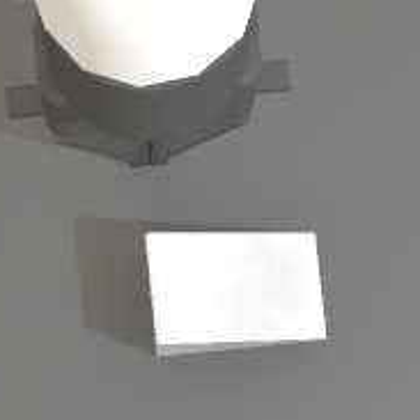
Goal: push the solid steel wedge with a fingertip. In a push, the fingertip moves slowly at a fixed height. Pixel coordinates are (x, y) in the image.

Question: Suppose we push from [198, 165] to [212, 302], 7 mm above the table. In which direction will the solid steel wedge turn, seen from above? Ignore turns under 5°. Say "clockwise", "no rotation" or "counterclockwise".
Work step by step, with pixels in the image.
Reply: In the image, it goes mostly down.
The center of mass is at [212, 292].
The push's line passes through the center of mass.
Pushing down, through the center of mass, slides it with almost no turn.
Answer: no rotation
